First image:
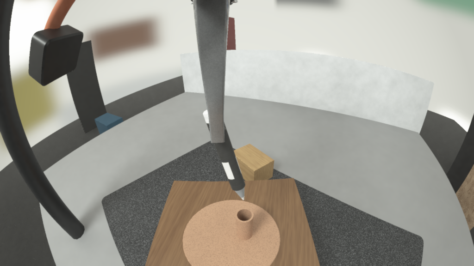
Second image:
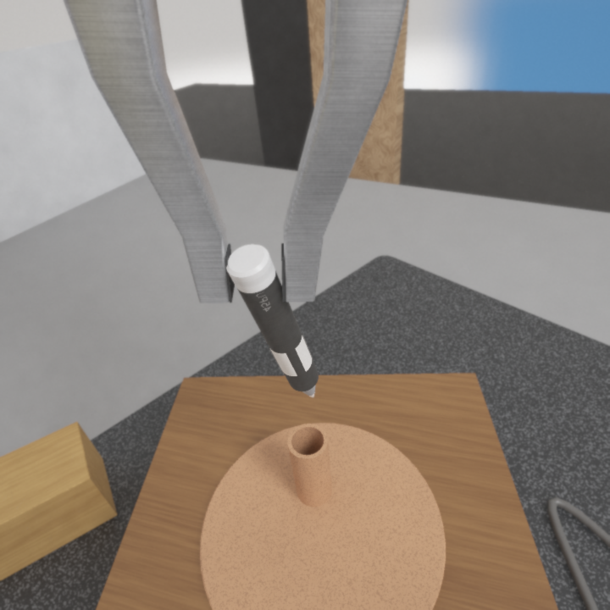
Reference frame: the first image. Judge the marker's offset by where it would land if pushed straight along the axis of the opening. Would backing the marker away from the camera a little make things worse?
No

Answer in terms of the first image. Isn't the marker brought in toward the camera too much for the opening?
Yes

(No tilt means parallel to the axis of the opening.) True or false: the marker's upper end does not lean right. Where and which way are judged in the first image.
true

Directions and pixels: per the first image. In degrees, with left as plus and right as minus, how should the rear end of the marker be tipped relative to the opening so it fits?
-14°

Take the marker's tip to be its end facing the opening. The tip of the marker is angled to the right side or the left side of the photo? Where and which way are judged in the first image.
It is angled to the right side.

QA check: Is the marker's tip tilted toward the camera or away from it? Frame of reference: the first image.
The tip is tilted 8° toward the camera.

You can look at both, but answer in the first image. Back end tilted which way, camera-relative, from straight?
Away from the camera.

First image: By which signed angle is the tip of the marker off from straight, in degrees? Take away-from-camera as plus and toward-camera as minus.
-8°
